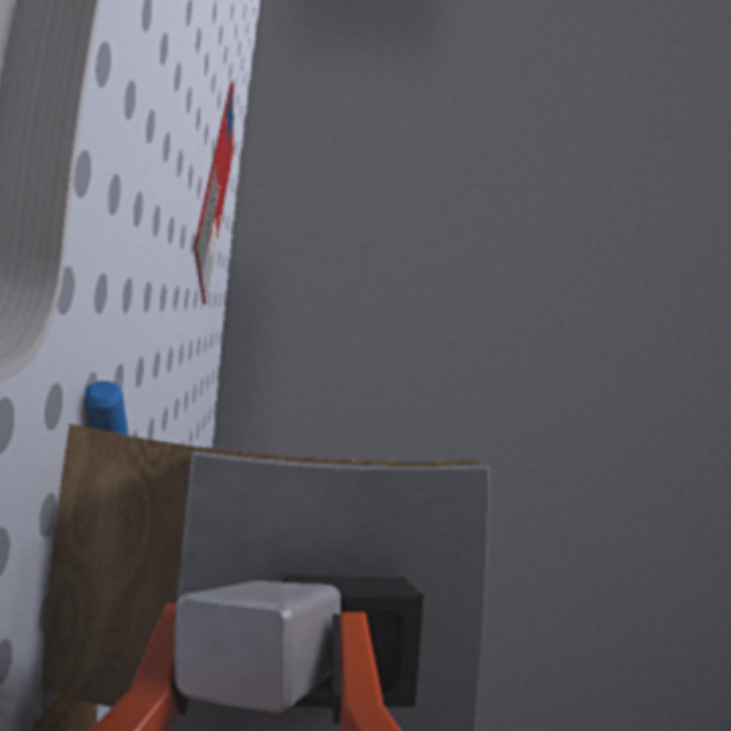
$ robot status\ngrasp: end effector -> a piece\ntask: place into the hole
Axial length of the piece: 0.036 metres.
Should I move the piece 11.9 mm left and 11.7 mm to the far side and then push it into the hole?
Not yet. That move goes the wrong way. Swing the piece's tail end 17.6° right and 9.1° to the far side, pivoting on its leading end. Turn it 3.9° clockwise, as seen from its tail end. Move the piece 11.9 mm right and 11.7 mm to the far side. Then slide it straight in.
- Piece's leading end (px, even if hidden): (292, 626)
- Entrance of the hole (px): (352, 654)
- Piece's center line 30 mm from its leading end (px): (241, 649)
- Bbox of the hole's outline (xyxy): [299, 610, 405, 693]
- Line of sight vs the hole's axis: 19.4°
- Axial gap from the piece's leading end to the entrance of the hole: 4.2 mm
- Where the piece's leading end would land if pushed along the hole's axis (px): (292, 622)
